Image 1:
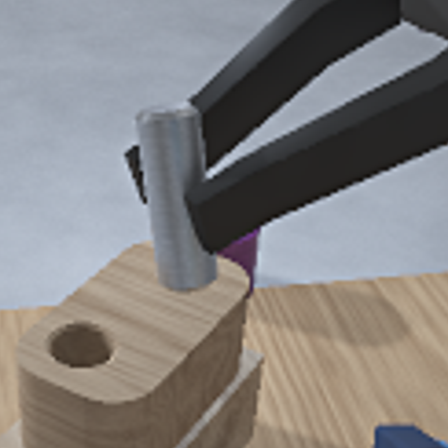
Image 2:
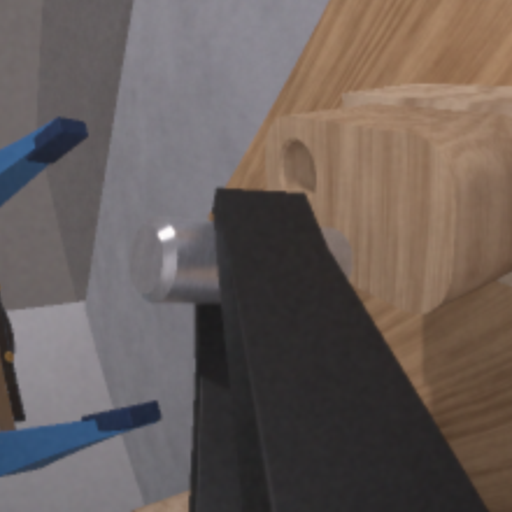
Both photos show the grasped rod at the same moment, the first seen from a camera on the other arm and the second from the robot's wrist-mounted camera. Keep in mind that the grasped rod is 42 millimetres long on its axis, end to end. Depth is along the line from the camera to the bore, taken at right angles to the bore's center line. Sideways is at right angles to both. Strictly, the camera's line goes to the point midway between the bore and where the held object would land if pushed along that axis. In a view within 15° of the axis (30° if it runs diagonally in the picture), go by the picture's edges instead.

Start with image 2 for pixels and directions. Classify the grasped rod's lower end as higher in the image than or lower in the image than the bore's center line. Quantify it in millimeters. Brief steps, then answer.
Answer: Tip at (331, 262), bore at (296, 172)
Gap along the axis ≈ 7.8 mm
Pushed straight in, it lands at (361, 253)
Its miss has a component of 93.6 px down in the image
Scale that way ≈ 4.39 px/mm
Offset = 93.6 / 4.39 = 21.3 mm
Final answer: 21.3 mm lower
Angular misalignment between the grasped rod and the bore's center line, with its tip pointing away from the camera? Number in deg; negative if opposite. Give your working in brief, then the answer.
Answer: If it were straight, the grasped rod would be seen about 57° from end-on
It's seen about 43° from end-on
Its back end leans 57 - 43 = 14° closer to the camera, so its tip points farther from the camera
Final answer: 14
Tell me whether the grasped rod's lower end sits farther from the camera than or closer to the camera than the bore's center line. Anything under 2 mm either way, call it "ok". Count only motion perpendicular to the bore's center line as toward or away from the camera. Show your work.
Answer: Image 2: tip at (331, 262), bore at (296, 172)
Image 1: tip at (189, 284), bore at (82, 344)
Let g be the gap along the axis, d the offset away from image 2's camera, and s the offset downward in image 2
s ≈ 21.3 mm
In image 2 it looks -4.2 mm out along the axis: 0.85 g + 0.53 d - 0.05 s = -4.2
In image 1 it looks 14.1 mm out along the axis: 0.78 g - 0.6 d - 0.15 s = 14.1
Solving: g = 7.9 mm, d = -18.6 mm
Final answer: Closer
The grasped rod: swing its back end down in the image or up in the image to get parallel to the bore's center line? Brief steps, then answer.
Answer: Tip at (331, 262)
30 mm back along its center line: (209, 262)
If it were straight, that would be at (194, 297)
The difference has a component of 34.1 px up in the image
At about 5.54 px/mm, that's 34.1 / 5.54 = 6.2 mm
Its back end leans asin(6.2 / 30) = 12° that way, so its tip points down in the image
Final answer: Down
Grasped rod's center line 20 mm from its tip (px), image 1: (178, 202)
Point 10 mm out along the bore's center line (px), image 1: (81, 309)
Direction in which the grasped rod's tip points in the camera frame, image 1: [0.16, 0.91, 0.37]
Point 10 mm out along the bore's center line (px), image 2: (260, 179)
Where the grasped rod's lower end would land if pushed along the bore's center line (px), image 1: (187, 310)
